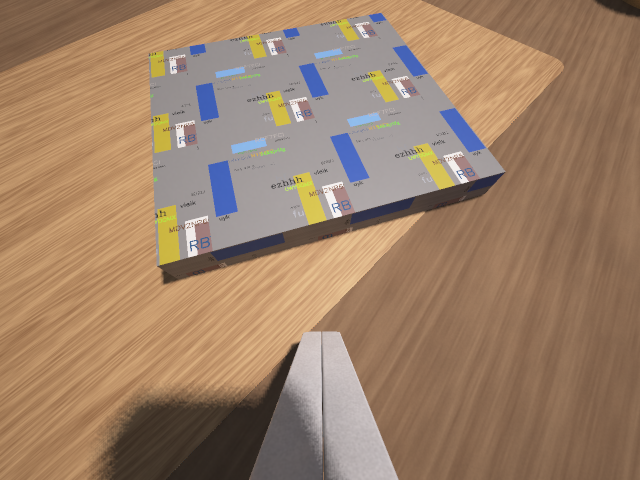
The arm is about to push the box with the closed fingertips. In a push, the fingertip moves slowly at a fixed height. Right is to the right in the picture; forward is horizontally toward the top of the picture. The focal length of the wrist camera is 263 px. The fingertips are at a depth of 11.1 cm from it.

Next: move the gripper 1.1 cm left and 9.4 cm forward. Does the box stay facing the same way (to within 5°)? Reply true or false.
true
